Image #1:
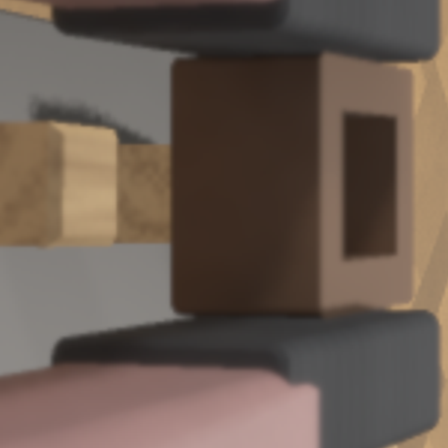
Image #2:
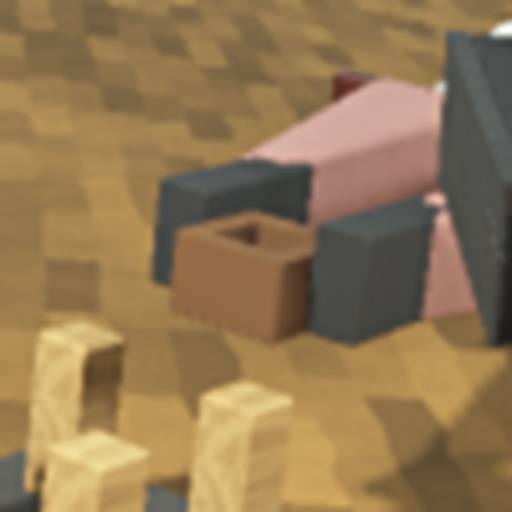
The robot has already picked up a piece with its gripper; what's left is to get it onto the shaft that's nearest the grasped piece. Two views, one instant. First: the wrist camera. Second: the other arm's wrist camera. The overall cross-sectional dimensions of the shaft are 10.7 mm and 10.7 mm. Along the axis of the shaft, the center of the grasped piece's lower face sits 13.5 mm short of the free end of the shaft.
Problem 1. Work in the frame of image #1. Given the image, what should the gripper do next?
It's lined up and straight, so push it straight on.
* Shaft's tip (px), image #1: (90, 186)
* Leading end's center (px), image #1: (227, 185)
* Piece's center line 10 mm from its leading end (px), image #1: (334, 185)
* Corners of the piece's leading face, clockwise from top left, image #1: (168, 55), (279, 72), (279, 299), (168, 316)
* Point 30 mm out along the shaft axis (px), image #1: (407, 186)
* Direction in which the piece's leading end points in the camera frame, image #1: [-0.96, 0.00, 0.29]
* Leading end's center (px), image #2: (257, 315)
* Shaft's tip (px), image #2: (247, 394)
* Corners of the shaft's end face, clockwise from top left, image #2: (210, 392), (243, 380), (285, 396), (252, 408)
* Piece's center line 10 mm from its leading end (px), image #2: (263, 255)
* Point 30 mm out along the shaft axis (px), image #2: (267, 216)
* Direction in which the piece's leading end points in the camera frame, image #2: [-0.09, 0.98, 0.18]
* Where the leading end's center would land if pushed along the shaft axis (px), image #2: (248, 394)
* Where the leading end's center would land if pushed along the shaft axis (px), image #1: (90, 185)
